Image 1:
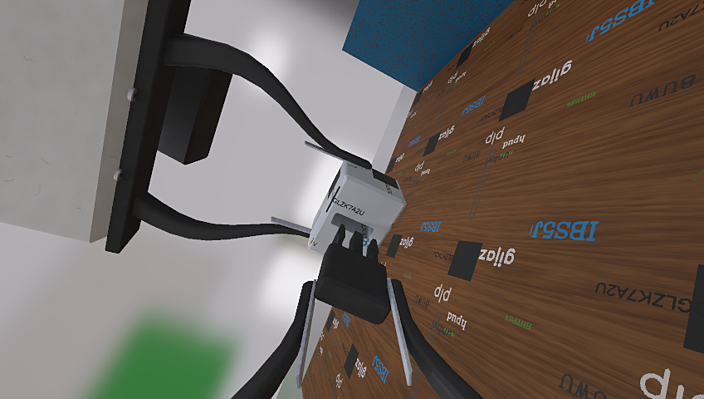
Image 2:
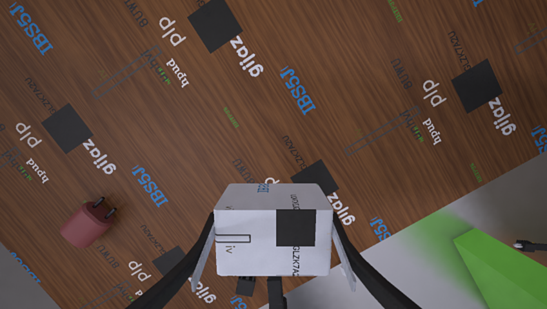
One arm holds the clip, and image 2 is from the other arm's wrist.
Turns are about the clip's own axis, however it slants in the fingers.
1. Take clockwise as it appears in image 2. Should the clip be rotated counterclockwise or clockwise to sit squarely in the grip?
Clockwise

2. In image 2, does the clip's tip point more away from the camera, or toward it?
Toward

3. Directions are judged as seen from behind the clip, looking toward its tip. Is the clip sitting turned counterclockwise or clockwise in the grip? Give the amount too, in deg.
27° clockwise

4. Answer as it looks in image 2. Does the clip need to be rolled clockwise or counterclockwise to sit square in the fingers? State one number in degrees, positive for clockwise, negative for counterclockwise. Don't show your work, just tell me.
27

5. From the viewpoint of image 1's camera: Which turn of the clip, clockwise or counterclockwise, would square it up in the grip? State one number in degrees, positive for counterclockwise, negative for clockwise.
27
